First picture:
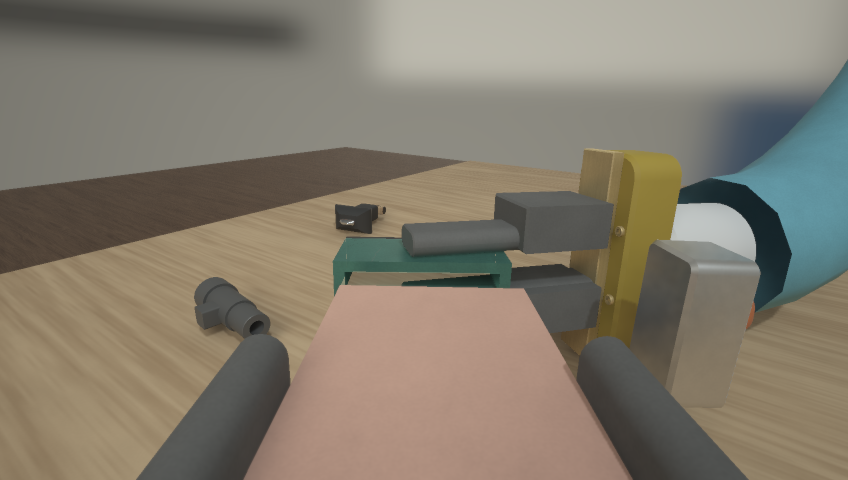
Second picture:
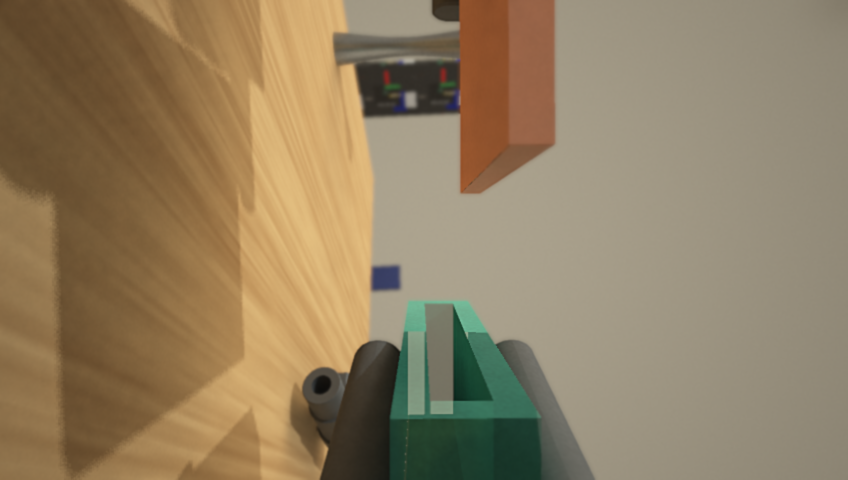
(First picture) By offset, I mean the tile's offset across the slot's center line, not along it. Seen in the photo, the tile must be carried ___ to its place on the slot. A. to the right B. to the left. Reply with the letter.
B
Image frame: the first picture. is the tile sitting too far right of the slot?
yes
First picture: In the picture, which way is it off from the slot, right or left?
right
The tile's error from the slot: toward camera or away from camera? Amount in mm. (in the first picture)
Toward camera, 8 mm.
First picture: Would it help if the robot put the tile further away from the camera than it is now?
Yes
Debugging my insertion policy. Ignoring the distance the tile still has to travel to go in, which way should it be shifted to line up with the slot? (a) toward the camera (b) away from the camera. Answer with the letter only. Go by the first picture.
b
